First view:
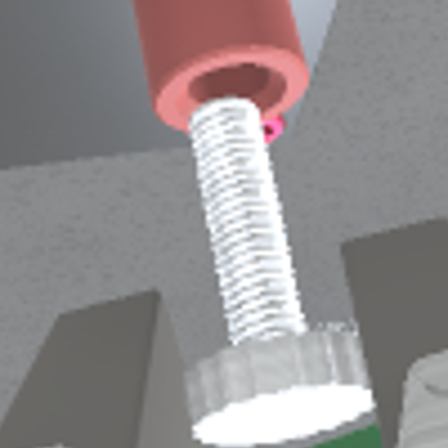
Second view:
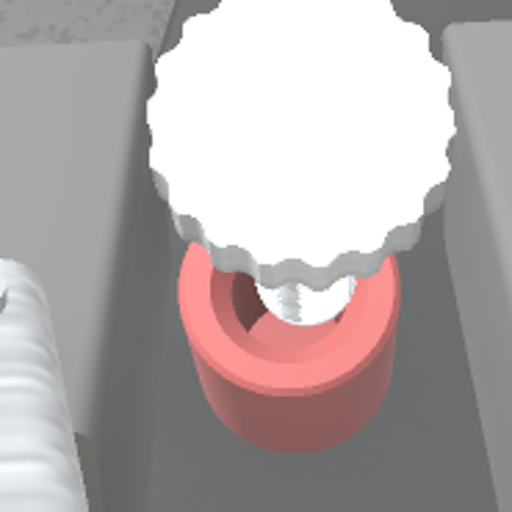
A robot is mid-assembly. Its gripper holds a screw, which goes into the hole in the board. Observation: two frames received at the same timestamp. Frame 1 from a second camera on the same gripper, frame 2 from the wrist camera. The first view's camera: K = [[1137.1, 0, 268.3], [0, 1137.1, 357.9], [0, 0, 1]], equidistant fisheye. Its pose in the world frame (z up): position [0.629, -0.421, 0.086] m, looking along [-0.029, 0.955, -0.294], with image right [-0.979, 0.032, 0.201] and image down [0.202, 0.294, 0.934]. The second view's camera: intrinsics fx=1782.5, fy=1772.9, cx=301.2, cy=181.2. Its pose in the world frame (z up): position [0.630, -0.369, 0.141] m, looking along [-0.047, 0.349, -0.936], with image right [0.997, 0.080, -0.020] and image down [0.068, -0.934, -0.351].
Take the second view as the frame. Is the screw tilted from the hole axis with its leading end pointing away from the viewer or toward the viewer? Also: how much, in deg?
1° away
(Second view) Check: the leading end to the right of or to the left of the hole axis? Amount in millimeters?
1.0 mm right
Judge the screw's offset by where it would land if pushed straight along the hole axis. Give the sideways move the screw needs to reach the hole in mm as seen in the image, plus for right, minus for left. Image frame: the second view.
-1.0 mm
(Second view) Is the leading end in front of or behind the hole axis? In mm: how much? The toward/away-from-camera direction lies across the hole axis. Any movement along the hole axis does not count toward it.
0.2 mm in front
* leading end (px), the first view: (222, 114)
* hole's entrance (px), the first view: (231, 95)
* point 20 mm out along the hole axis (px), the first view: (280, 314)
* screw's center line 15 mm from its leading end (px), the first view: (256, 277)
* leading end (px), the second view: (306, 280)
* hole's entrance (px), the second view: (289, 286)
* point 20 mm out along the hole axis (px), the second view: (278, 169)
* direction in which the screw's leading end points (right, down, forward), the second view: [0.01, 0.33, 0.94]
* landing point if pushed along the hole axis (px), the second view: (306, 288)
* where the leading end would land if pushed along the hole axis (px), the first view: (219, 97)
